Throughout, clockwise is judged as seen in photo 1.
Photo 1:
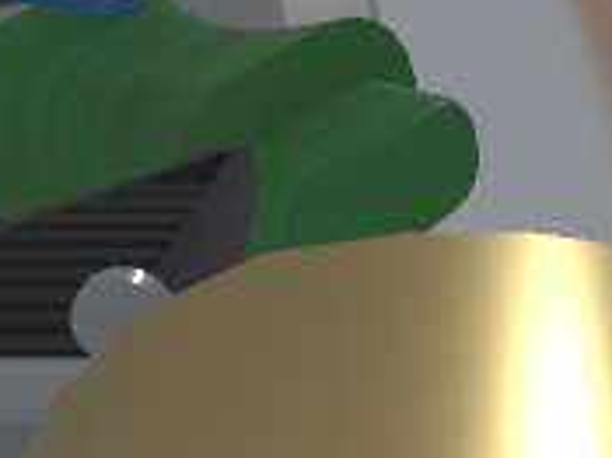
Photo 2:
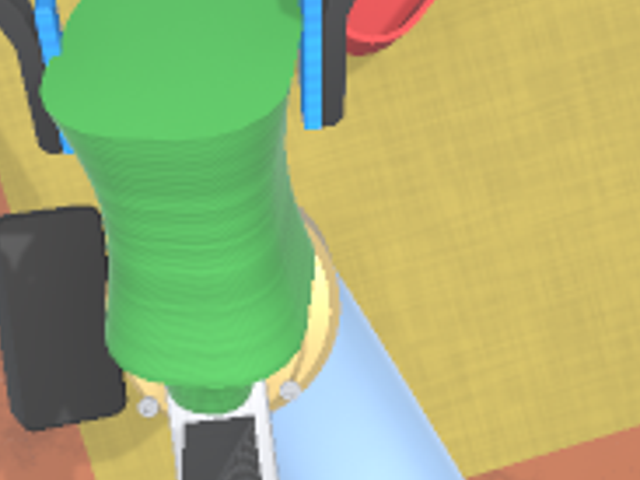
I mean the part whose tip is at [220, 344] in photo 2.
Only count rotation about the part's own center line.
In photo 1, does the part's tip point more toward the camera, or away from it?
toward
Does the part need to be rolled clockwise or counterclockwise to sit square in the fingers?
clockwise
